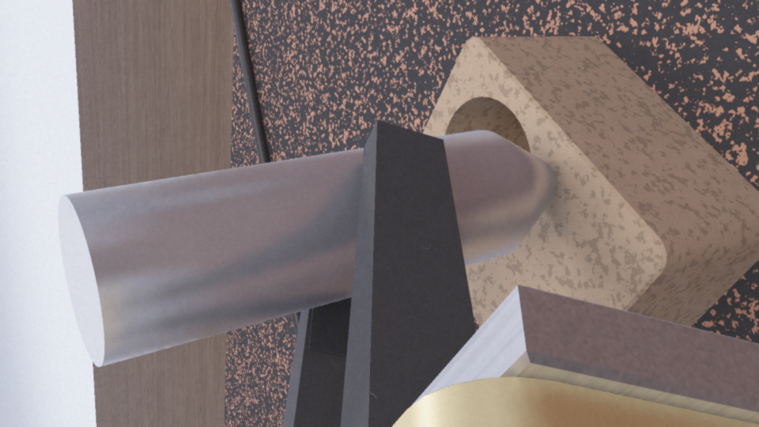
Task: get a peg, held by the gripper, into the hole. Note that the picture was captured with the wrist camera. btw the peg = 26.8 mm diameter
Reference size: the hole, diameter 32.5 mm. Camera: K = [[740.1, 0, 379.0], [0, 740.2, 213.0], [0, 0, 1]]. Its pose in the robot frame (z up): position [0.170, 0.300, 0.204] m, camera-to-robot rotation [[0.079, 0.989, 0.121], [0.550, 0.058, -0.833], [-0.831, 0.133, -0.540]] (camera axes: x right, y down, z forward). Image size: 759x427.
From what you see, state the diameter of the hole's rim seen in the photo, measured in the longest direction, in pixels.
134 px
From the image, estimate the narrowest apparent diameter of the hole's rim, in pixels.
89 px
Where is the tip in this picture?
[541, 181]
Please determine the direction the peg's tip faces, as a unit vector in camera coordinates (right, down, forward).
[0.84, -0.18, 0.52]
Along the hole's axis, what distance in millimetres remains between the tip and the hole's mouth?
0.4 mm
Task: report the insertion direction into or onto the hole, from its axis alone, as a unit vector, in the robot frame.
[0.00, 0.00, -1.00]
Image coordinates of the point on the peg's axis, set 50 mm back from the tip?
[348, 223]
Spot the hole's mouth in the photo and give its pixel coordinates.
[483, 164]
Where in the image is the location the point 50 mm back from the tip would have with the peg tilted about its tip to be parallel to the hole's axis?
[349, 211]
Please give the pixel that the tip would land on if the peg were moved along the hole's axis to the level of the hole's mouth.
[543, 181]
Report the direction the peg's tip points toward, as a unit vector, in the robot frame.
[-0.05, 0.02, -1.00]
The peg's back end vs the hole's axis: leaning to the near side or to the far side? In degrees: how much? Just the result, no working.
Far side, 1°
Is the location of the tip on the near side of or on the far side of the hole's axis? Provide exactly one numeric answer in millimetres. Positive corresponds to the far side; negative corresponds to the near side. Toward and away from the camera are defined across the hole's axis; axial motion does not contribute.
-18.8
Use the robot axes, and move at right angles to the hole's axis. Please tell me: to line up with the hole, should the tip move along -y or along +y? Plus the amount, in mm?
-y, 19.4 mm
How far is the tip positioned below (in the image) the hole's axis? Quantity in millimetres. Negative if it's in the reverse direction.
5.9
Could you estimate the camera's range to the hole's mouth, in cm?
18.2 cm
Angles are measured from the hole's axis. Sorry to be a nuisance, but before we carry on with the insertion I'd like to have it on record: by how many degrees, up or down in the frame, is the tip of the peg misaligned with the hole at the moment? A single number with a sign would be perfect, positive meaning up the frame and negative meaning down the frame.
+3°
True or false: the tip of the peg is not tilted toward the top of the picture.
False
